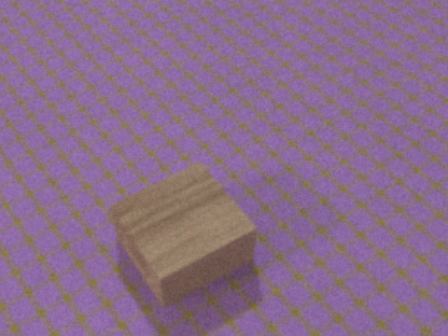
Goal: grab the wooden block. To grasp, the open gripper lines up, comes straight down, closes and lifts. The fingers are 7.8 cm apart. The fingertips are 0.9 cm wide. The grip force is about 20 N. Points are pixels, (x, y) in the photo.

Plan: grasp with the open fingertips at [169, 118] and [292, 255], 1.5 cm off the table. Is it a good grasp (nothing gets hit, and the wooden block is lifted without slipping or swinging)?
No.
